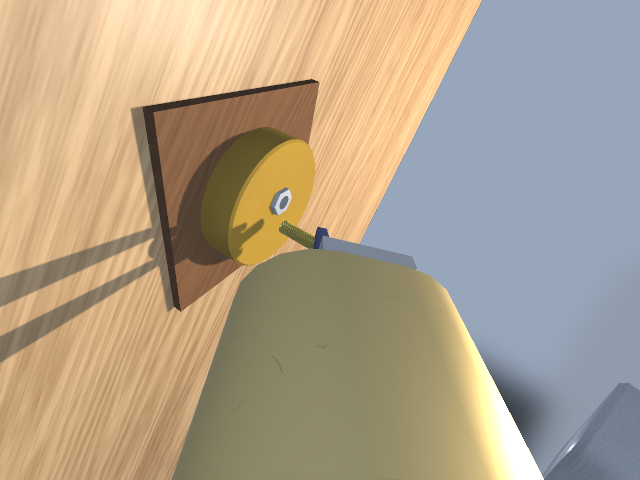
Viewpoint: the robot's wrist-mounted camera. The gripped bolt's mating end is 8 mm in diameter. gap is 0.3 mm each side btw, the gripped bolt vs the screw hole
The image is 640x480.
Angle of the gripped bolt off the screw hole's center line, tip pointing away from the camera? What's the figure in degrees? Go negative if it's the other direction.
0
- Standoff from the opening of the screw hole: 7.3 mm

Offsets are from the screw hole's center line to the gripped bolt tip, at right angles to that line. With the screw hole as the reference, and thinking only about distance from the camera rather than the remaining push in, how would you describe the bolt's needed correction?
Further from the camera
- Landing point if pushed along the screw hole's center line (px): [272, 220]
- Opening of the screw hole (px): [283, 202]

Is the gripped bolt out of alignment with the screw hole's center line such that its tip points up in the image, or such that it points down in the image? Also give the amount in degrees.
Up, 1°
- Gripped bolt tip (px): [282, 226]

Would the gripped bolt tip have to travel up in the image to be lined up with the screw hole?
Yes

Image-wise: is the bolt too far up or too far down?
Too far down
